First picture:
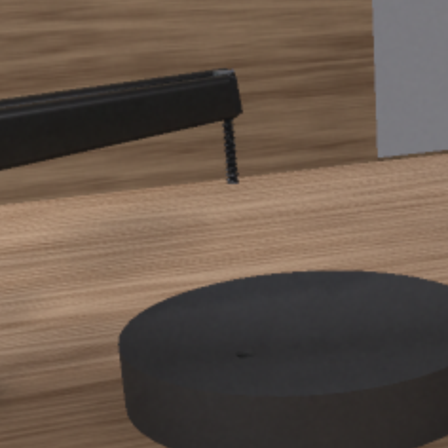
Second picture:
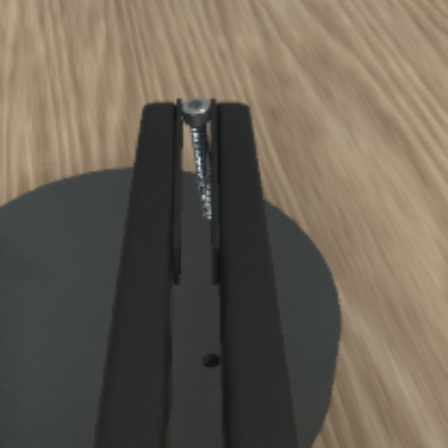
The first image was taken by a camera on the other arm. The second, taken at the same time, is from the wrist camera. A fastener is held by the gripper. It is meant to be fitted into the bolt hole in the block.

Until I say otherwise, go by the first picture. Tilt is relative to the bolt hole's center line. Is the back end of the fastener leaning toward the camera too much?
No

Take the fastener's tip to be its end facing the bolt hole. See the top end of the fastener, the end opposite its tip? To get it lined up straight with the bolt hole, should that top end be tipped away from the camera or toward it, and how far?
Toward the camera, 7 degrees.
